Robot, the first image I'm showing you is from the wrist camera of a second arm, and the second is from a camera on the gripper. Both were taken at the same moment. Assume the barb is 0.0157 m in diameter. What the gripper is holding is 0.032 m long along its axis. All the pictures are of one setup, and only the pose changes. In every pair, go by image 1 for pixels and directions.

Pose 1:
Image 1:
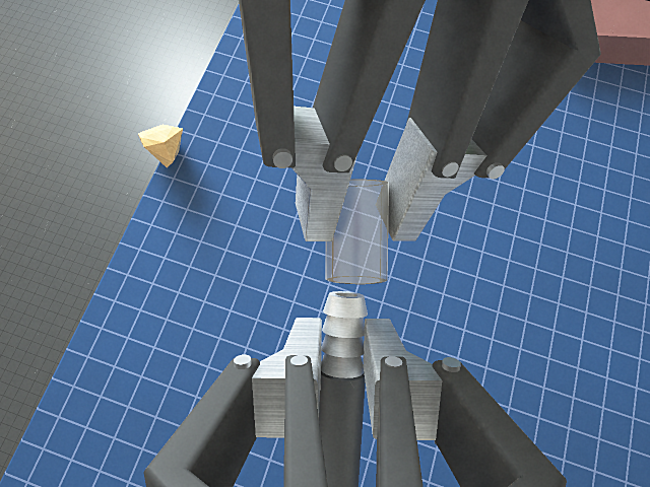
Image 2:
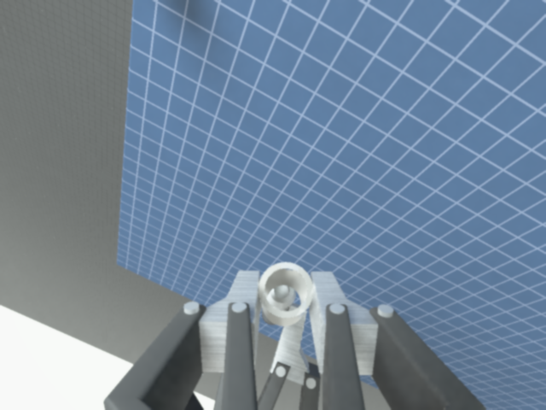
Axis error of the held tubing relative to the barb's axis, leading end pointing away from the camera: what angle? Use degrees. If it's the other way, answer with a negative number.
0
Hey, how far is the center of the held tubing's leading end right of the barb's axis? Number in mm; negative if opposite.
3.0
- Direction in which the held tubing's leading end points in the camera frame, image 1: [-0.01, 1.00, 0.05]
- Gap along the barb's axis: 6.3 mm

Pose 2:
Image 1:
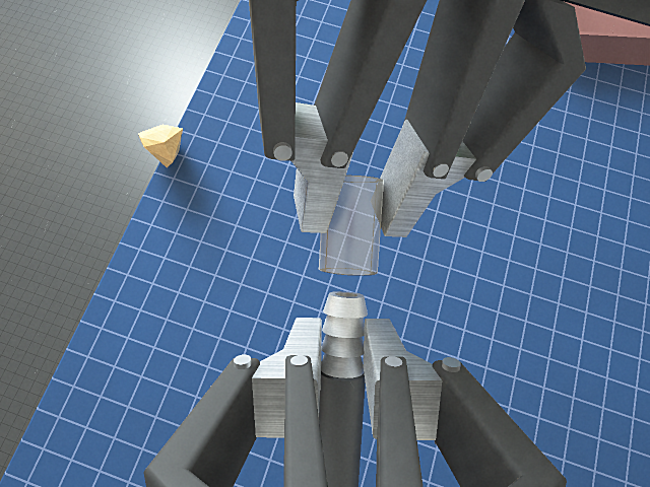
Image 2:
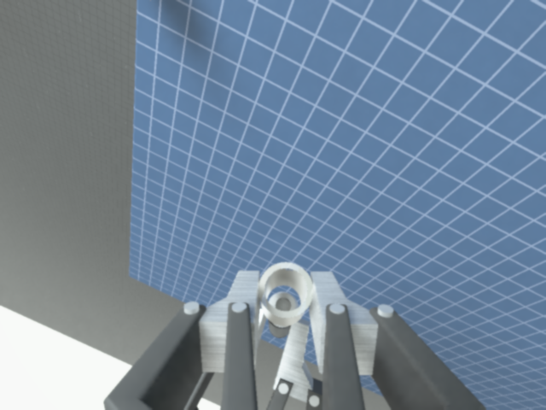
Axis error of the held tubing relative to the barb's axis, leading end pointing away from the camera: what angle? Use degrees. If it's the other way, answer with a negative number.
0
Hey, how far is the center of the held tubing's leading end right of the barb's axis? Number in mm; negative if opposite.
0.0
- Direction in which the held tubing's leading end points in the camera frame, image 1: [-0.06, 1.00, 0.06]
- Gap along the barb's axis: 8.2 mm

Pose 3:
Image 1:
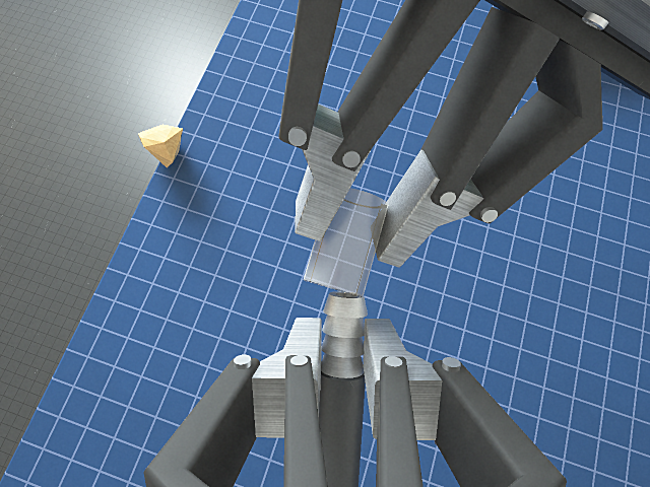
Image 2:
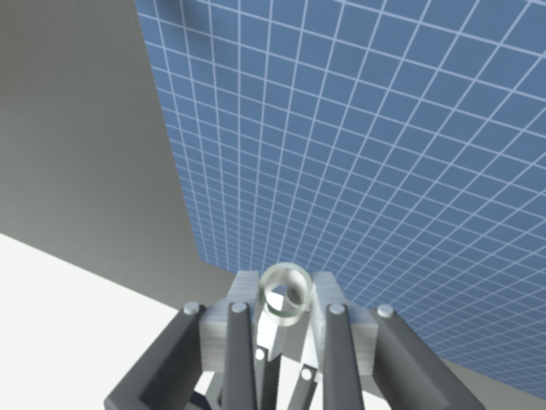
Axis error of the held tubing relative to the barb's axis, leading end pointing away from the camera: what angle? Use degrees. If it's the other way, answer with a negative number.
-10
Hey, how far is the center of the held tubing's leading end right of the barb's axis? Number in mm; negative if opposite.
-4.8
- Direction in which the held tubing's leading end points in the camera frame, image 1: [-0.28, 0.95, -0.10]
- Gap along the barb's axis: 2.9 mm
